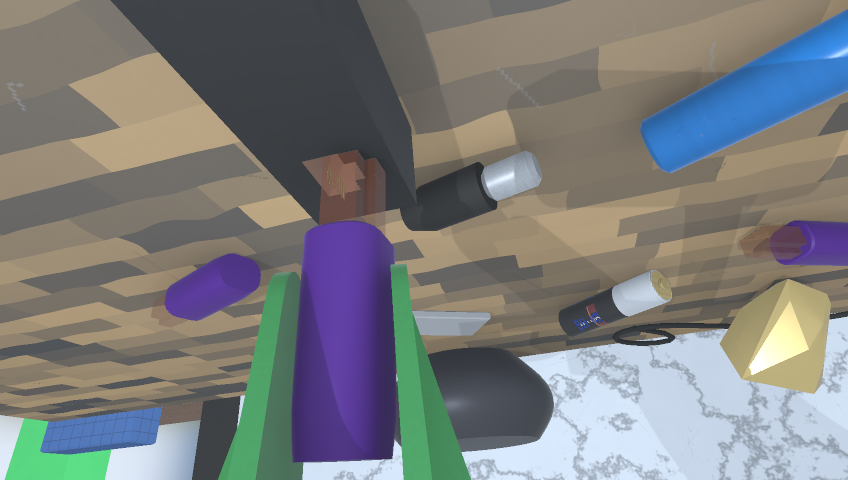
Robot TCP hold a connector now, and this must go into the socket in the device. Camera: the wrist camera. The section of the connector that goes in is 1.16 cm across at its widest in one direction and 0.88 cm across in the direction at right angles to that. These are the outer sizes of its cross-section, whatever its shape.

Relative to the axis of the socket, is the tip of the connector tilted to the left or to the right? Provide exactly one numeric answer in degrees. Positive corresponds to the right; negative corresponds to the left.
1
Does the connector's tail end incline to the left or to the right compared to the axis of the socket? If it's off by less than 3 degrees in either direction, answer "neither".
neither
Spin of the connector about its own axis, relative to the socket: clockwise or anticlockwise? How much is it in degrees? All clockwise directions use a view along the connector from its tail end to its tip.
anticlockwise, 2 degrees
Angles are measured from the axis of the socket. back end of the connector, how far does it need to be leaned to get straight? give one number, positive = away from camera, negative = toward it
-4°
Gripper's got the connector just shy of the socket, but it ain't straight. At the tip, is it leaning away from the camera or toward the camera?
Toward
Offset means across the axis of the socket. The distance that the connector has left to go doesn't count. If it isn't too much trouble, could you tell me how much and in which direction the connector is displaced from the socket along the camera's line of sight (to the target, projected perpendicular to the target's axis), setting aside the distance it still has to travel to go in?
3.1 mm toward the camera
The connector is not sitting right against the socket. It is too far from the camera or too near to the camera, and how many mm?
Too near to the camera, by 3.1 mm.
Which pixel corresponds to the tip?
(353, 169)
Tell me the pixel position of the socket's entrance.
(332, 176)
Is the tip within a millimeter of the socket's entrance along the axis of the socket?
yes
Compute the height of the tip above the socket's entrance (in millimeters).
0.6 mm
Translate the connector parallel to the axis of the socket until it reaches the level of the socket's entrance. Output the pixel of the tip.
(353, 167)
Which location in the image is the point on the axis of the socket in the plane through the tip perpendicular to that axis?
(332, 178)
